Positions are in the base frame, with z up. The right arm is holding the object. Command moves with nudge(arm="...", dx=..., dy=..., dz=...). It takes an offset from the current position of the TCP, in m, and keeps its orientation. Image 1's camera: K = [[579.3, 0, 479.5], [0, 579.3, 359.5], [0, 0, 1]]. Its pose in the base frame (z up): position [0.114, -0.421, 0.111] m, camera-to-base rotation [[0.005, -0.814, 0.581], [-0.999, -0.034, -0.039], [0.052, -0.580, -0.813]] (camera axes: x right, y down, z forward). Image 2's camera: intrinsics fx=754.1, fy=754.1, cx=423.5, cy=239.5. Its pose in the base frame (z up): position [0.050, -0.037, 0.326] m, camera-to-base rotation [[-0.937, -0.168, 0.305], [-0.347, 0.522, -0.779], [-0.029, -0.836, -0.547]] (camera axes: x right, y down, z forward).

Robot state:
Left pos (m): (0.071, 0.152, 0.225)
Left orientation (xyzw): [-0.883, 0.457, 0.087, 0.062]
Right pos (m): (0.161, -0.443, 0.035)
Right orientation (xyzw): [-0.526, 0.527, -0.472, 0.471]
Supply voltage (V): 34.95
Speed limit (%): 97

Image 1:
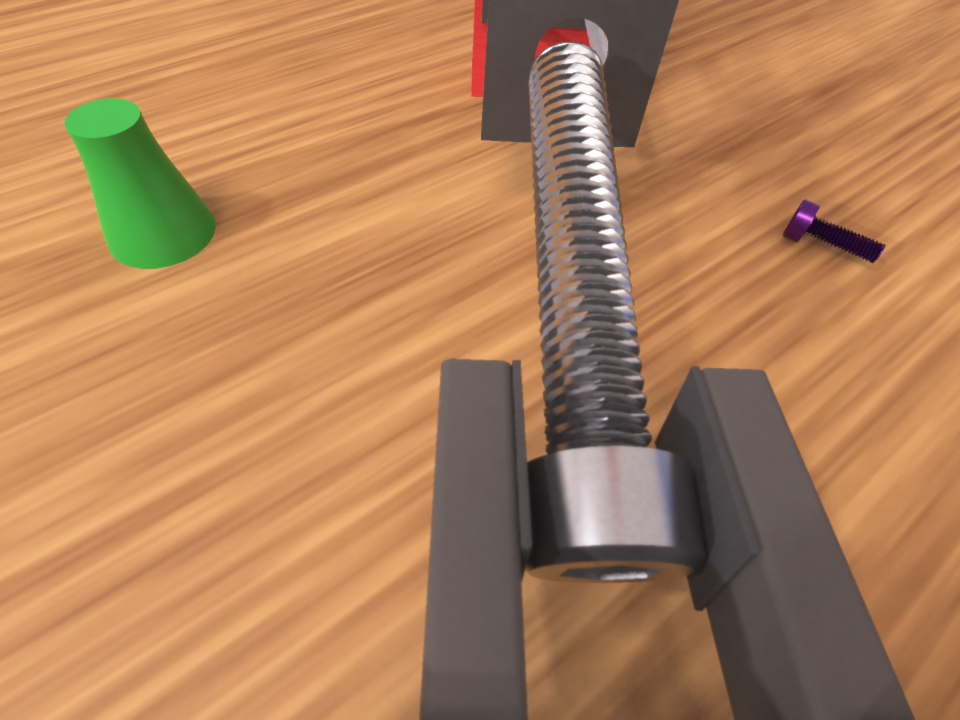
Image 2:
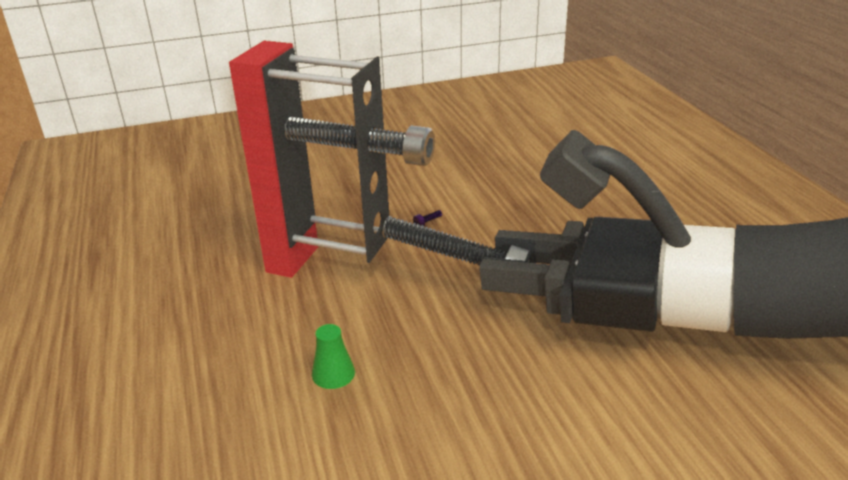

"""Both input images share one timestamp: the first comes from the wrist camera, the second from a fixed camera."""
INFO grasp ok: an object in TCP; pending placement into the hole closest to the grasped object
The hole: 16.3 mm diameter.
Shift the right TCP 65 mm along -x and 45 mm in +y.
nudge(arm="right", dx=-0.065, dy=0.045, dz=0.000)

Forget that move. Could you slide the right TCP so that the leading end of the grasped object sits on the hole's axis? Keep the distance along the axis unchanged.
nudge(arm="right", dx=0.000, dy=-0.002, dz=0.000)
